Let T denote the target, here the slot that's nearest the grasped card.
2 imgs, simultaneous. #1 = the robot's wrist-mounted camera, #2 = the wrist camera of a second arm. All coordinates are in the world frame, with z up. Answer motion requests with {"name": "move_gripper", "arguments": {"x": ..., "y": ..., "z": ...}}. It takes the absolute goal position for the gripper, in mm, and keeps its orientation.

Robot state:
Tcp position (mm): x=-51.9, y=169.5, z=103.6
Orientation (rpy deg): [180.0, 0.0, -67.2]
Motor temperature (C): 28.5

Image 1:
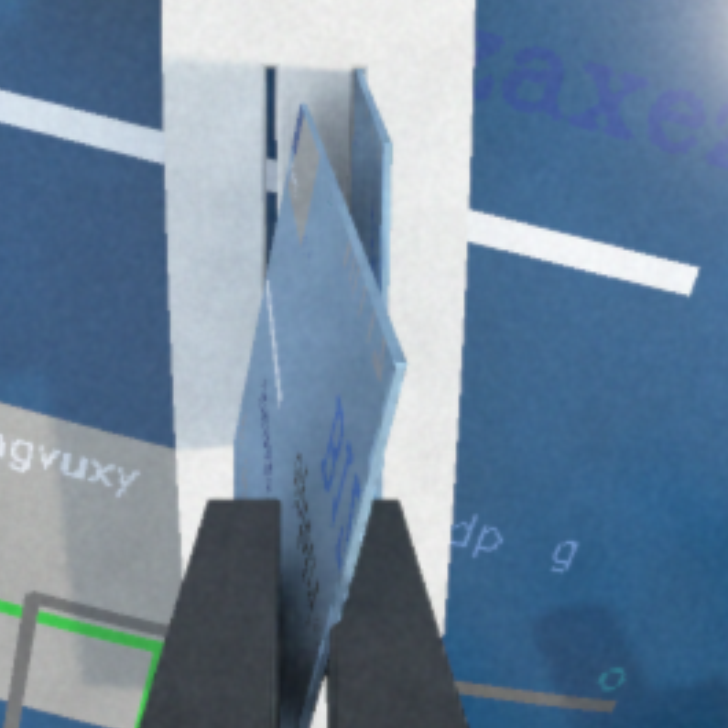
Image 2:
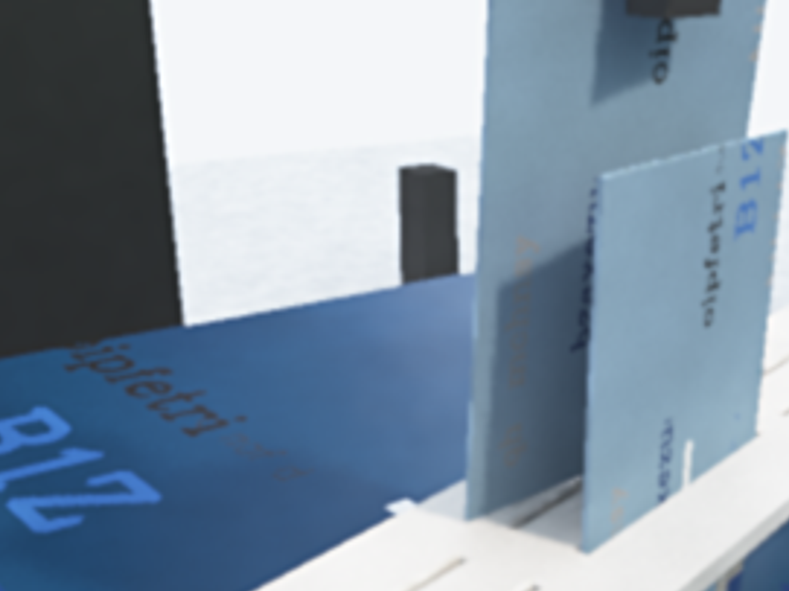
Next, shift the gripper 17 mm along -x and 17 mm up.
{"name": "move_gripper", "arguments": {"x": -68.9, "y": 169.5, "z": 120.6}}
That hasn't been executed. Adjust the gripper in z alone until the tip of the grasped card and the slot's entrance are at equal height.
{"name": "move_gripper", "arguments": {"x": -51.9, "y": 169.5, "z": 103.1}}
